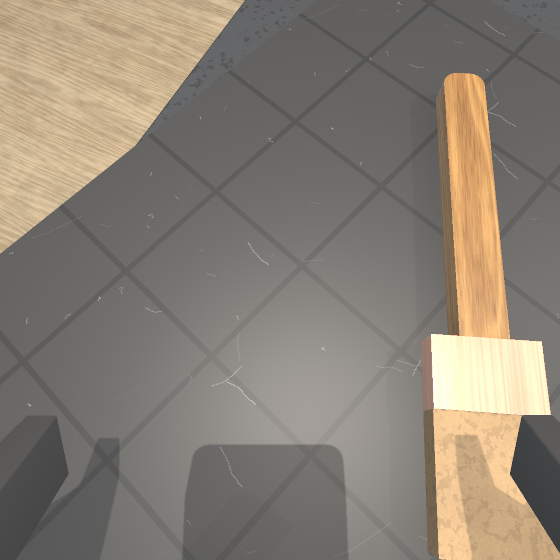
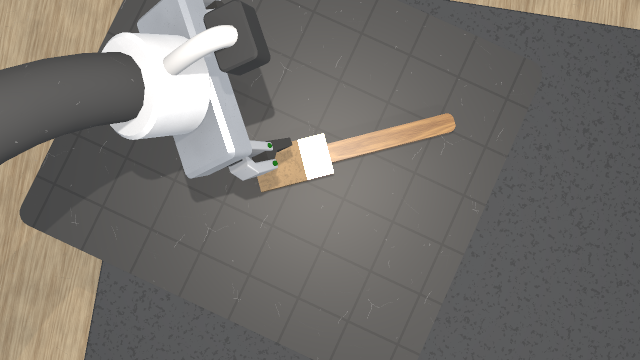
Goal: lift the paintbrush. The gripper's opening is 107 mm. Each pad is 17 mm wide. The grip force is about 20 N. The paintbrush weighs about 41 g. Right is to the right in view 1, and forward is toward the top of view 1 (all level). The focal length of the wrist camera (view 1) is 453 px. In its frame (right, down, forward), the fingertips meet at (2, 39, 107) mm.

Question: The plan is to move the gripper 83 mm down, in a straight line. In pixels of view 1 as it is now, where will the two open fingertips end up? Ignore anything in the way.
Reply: (157, 446) and (418, 446)

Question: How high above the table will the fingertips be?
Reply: -23 mm

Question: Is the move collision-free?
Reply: No.

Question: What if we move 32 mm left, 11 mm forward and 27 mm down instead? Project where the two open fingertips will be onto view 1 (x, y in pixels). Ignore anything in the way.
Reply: (5, 409) and (359, 408)

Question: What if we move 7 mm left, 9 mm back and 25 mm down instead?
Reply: (74, 479) and (454, 479)

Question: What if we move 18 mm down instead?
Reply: (93, 446) and (484, 446)

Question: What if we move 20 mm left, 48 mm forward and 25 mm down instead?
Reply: (62, 290) and (389, 288)

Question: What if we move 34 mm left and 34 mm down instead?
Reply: (5, 446) and (350, 446)
